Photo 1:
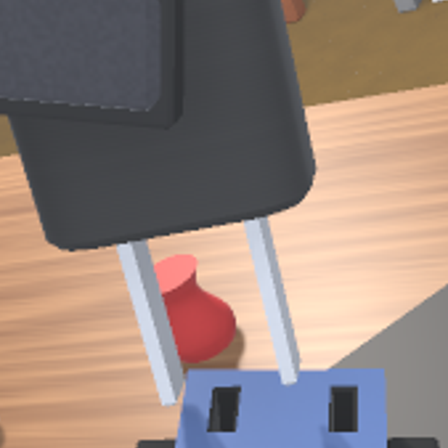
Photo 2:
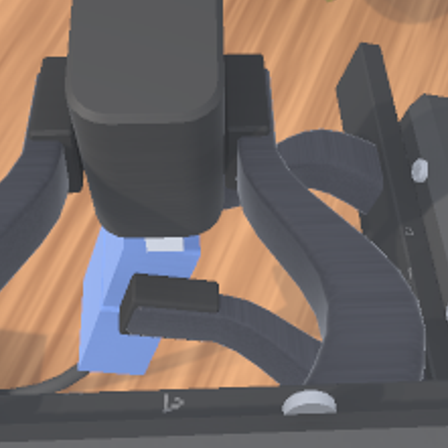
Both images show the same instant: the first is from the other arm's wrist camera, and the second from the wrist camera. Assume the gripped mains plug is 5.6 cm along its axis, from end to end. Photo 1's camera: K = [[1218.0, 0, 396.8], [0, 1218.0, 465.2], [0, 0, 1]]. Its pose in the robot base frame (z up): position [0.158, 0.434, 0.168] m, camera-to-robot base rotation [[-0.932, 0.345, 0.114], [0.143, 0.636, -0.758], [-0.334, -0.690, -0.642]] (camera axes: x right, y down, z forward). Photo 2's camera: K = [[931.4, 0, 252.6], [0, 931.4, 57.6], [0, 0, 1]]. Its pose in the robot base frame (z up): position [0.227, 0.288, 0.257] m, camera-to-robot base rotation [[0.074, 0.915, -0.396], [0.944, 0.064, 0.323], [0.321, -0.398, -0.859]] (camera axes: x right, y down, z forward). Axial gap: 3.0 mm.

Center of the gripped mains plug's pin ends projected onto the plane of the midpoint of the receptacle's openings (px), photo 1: (235, 408)
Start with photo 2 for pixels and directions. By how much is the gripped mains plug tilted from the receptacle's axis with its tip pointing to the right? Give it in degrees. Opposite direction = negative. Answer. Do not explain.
11.8
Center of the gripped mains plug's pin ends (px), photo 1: (233, 385)
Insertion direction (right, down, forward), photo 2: [-0.30, 0.69, 0.66]
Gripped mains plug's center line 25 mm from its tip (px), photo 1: (171, 148)
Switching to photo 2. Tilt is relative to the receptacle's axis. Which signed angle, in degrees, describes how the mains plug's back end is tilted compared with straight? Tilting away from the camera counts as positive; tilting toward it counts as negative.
-15.7°
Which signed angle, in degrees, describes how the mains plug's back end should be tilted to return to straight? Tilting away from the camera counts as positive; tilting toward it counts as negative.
+15.7°
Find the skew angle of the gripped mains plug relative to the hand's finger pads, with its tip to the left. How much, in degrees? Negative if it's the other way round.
0.0
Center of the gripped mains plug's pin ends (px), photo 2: (165, 214)
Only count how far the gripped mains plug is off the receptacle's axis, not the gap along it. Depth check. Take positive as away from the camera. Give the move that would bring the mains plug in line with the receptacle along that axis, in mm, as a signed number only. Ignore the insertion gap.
+4.9
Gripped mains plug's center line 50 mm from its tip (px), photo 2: (148, 58)
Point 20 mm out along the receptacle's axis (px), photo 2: (189, 132)
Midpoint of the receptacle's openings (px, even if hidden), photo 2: (162, 201)
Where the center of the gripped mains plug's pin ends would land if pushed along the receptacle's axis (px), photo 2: (161, 224)
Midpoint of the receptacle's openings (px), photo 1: (284, 408)
